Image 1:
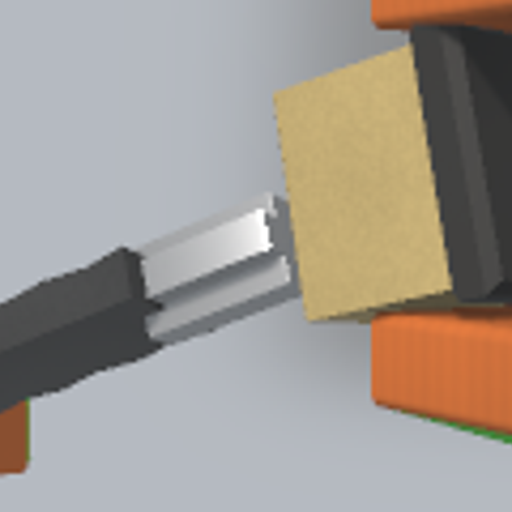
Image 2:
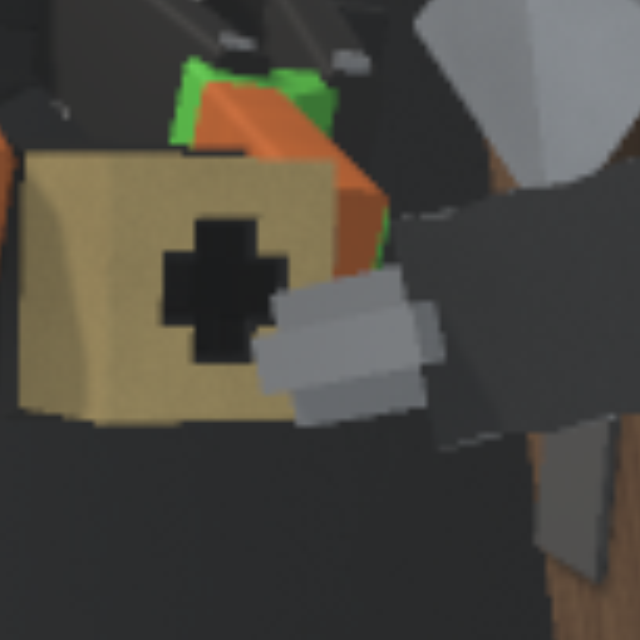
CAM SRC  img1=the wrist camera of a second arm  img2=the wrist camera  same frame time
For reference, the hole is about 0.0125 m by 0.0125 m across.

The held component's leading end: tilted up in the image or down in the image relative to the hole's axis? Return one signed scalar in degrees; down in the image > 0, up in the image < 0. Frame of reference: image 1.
-7
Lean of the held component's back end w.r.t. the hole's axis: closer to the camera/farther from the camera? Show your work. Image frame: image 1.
Leading end at (290, 241)
30 mm back along its center line: (91, 322)
If it were straight, that would be at (114, 288)
The difference has a component of 36.4 px closer to the camera
At about 5.26 px/mm, that's 36.4 / 5.26 = 6.9 mm
Its back end leans asin(6.9 / 30) = 13° that way, so its leading end points farther from the camera
Answer: Closer
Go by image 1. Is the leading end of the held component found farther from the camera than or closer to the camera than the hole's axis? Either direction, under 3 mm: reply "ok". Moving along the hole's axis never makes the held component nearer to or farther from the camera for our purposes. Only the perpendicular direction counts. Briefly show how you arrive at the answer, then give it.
Image 1: leading end at (290, 241), hole at (357, 213)
Image 2: leading end at (303, 357), hole at (225, 289)
Let g be the gap along the axis, d the offset away from image 1's camera, and s the offset downward in image 1
s ≈ 1.0 mm
In image 1 it looks 8.5 mm out along the axis: 0.82 g - 0.57 d = 8.5
In image 2 it looks 5.5 mm across the axis (down is positive): 0.99 d + 0.15 s = 5.5
Solving: g = 14.1 mm, d = 5.4 mm
Answer: Farther
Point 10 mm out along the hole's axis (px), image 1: (287, 232)
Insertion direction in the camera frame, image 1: [0.66, -0.24, -0.72]
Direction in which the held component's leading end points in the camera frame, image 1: [0.77, -0.37, -0.52]
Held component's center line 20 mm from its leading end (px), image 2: (463, 324)
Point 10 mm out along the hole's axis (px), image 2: (282, 293)
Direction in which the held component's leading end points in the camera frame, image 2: [-0.64, 0.18, 0.75]
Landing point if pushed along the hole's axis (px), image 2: (222, 347)
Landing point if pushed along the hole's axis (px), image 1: (386, 215)
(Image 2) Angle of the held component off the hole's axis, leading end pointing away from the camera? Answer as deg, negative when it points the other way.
-8
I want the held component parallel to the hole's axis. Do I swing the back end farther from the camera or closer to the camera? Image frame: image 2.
Closer
